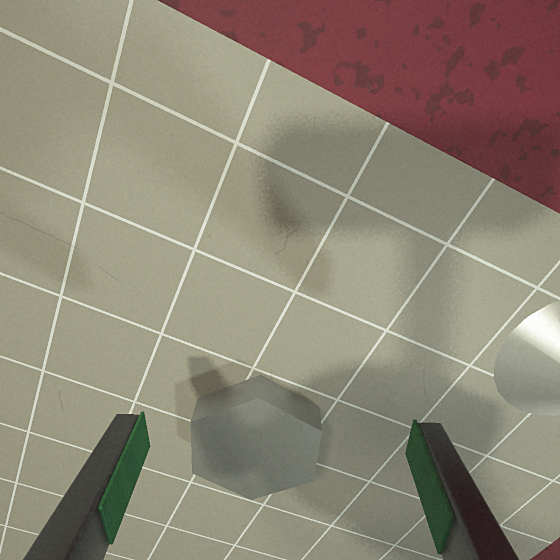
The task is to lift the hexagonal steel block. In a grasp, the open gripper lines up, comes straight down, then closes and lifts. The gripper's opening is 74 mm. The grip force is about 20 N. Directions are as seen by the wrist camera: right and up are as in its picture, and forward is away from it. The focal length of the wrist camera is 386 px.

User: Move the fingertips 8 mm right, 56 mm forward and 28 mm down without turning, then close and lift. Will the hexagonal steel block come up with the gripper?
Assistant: No.
